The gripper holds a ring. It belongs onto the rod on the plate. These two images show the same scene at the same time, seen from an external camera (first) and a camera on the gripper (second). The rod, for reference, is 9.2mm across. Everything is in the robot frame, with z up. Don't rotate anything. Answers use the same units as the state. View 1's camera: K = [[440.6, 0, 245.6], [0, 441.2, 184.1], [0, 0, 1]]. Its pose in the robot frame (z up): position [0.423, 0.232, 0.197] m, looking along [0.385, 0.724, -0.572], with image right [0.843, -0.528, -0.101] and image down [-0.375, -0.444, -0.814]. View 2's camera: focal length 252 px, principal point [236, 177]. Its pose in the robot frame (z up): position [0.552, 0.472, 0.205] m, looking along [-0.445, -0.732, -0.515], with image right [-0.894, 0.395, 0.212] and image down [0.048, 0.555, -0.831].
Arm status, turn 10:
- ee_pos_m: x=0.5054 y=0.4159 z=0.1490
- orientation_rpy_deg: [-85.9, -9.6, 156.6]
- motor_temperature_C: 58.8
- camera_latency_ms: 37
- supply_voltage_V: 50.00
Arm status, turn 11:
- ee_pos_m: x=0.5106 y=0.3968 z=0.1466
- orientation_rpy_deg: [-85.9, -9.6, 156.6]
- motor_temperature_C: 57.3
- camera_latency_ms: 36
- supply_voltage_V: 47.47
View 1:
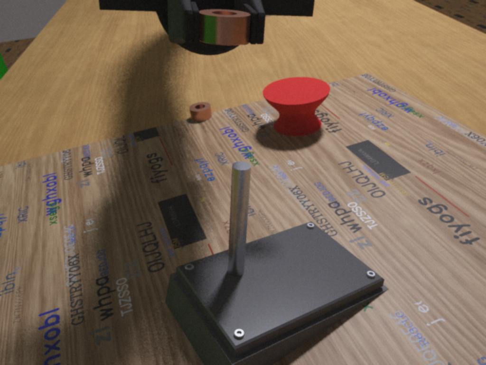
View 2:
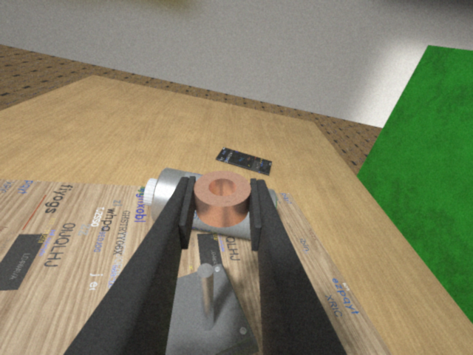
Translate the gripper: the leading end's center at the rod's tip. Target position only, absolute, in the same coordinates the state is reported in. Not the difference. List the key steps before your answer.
Now at x=0.5106 y=0.3968 z=0.1466
Move by x=-0.0051 y=-0.0114 z=-0.0563
x: 0.5106 - 0.0051 = 0.5055
y: 0.3968 - 0.0114 = 0.3854
z: 0.1466 - 0.0563 = 0.0903
So: x=0.5055 y=0.3854 z=0.0903
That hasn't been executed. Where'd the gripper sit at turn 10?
x=0.5054 y=0.4159 z=0.1490
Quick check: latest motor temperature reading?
57.3 C
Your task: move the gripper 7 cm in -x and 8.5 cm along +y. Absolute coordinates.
x=0.4406 y=0.4818 z=0.1466
